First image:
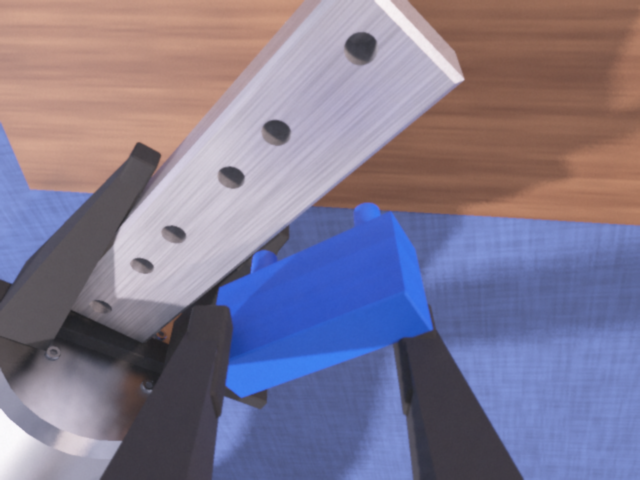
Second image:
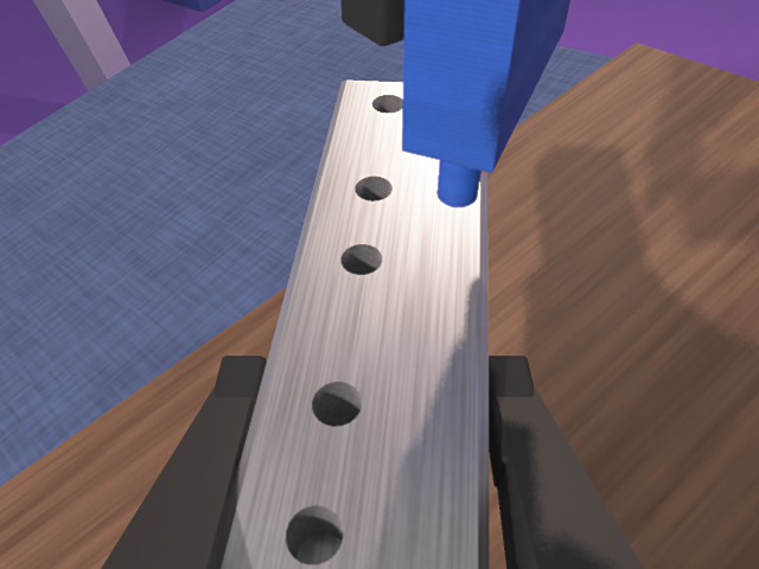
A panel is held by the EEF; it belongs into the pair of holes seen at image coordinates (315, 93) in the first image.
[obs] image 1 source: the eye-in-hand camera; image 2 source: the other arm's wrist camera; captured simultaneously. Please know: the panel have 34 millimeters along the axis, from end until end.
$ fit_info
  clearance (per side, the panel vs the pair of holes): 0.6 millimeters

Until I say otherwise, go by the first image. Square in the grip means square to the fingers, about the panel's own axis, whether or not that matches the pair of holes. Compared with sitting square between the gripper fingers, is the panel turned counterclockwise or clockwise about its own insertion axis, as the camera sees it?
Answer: Counterclockwise
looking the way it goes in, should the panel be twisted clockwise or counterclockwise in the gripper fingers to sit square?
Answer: clockwise
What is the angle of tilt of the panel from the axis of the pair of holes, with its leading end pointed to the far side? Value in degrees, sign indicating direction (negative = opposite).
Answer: 3
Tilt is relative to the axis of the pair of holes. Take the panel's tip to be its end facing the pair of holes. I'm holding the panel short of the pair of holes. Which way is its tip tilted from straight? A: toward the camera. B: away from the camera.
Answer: B
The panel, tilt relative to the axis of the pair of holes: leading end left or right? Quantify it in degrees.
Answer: 3 deg left
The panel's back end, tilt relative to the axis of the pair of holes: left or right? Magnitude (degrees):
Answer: 3 deg right
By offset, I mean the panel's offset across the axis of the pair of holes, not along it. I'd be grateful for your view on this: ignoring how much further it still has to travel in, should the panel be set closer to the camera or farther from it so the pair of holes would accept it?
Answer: closer
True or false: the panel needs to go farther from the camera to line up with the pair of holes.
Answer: False
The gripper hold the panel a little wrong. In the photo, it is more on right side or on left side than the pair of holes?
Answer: Right side
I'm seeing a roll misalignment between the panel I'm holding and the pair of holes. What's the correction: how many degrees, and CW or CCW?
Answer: 17° CCW
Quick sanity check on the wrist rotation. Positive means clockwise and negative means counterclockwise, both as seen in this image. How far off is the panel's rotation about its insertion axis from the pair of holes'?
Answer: 17°
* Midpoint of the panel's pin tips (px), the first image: (314, 235)
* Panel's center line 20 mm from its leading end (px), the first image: (314, 296)
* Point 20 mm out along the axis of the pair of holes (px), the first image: (311, 142)
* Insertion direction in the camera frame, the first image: [0.04, -0.69, 0.72]
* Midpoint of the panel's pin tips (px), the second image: (484, 147)
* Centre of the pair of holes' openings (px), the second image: (381, 143)
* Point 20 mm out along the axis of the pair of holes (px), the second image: (380, 55)
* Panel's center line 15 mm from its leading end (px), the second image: (496, 61)
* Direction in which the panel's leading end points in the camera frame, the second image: [0.00, 0.69, 0.72]
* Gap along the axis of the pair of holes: 16.5 mm
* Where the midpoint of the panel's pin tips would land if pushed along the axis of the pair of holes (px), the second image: (473, 219)
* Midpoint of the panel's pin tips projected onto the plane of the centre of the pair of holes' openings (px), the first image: (316, 193)
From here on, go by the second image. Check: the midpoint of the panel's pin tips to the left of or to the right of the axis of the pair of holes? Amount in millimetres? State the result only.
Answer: 19.0 mm right
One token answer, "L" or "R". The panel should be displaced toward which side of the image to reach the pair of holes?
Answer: L
